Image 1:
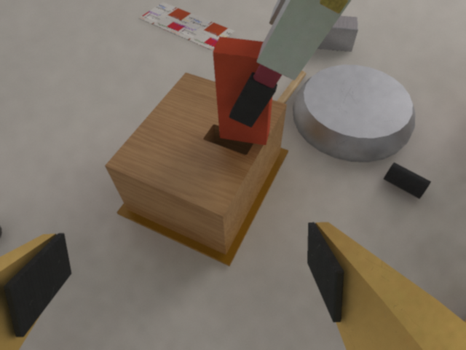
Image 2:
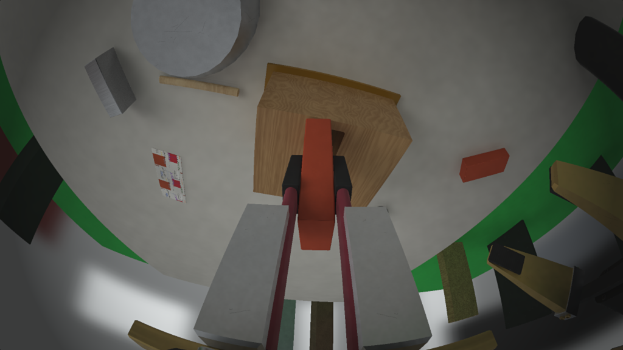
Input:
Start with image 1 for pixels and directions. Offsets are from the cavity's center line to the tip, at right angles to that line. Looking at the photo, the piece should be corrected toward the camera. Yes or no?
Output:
Yes

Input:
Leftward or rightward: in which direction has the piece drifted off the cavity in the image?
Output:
Rightward

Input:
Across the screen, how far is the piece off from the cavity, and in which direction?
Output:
11.4 mm to the right

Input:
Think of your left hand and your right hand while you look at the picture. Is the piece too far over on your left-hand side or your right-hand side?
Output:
It's too far over on the right-hand side.

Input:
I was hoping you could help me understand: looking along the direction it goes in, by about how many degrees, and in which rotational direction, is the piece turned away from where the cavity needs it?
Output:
13° counterclockwise

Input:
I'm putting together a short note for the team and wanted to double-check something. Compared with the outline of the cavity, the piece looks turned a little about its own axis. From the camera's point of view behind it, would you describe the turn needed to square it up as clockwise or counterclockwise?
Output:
Clockwise
